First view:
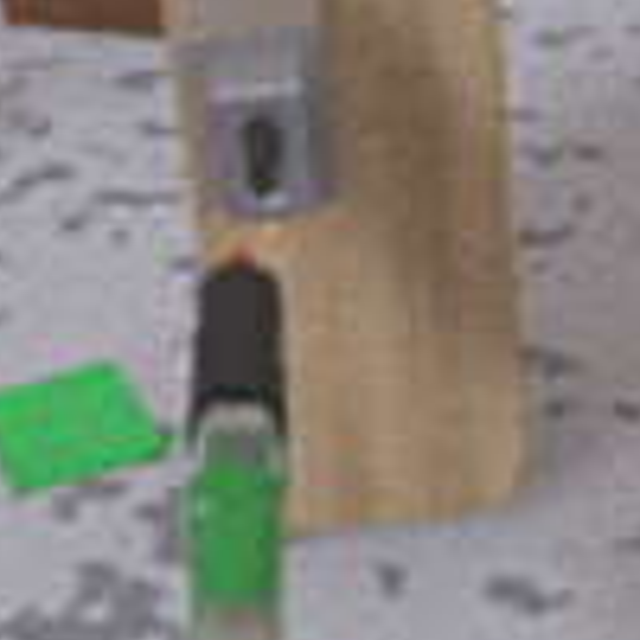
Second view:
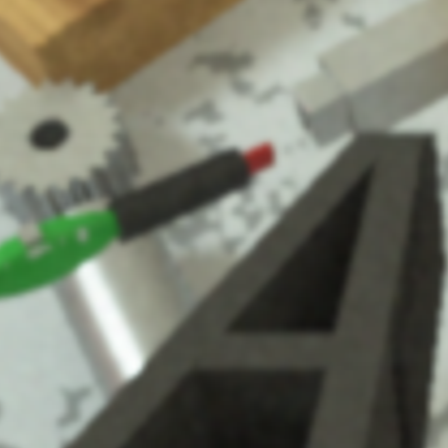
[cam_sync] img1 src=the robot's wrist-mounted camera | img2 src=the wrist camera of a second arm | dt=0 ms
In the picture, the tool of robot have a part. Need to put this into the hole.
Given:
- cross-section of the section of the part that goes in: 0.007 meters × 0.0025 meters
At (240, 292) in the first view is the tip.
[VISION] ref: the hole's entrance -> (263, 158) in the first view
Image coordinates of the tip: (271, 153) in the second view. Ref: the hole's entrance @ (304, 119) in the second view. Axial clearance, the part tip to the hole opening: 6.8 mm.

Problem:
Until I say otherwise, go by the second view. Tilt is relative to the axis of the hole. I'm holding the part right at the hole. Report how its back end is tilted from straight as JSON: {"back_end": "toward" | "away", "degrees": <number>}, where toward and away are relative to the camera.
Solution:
{"back_end": "toward", "degrees": 7}
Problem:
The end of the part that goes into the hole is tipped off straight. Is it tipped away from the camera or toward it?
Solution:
away
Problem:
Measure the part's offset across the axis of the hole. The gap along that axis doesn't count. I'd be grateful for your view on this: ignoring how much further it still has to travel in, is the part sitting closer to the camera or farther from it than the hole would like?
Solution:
farther
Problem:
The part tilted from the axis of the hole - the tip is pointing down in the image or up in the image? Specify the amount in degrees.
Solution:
5° down
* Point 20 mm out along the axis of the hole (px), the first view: (268, 273)
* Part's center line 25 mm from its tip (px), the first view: (238, 416)
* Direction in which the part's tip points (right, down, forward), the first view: [0.00, -0.56, 0.83]
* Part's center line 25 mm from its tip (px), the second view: (147, 209)
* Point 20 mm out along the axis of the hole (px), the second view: (206, 172)
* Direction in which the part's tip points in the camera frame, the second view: [0.79, -0.42, 0.44]
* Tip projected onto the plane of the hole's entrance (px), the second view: (303, 135)
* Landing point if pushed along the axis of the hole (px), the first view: (239, 252)
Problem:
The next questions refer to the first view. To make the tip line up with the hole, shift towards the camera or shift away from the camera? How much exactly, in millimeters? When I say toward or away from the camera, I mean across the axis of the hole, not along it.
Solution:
8.3 mm towards
